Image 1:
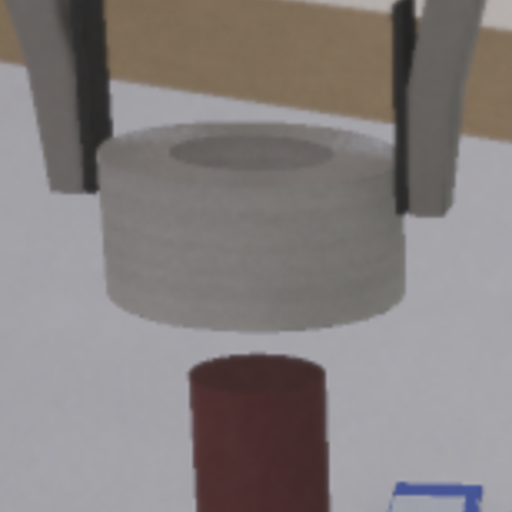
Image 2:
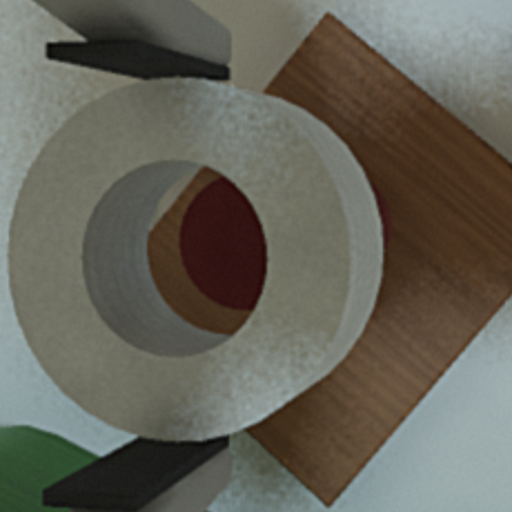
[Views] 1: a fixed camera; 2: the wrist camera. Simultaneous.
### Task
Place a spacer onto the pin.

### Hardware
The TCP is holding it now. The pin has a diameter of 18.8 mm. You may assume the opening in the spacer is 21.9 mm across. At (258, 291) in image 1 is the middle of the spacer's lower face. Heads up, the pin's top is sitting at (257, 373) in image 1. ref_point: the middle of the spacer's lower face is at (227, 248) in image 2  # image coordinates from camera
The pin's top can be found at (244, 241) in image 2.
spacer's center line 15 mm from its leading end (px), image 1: (253, 183)
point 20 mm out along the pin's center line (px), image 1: (251, 232)
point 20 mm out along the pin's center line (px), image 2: (194, 249)
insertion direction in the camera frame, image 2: [0.22, 0.04, 0.98]
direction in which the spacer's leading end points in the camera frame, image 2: [0.22, 0.04, 0.97]
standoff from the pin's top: 11 mm
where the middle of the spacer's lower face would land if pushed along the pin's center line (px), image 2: (253, 243)
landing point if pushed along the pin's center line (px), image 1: (261, 370)
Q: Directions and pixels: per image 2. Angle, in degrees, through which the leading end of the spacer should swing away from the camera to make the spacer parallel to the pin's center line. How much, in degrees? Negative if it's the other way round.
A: 0
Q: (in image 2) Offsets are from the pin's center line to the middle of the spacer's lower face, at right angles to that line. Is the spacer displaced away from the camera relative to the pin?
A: No
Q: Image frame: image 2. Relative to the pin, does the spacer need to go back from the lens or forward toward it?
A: Back from the lens, 1 mm.
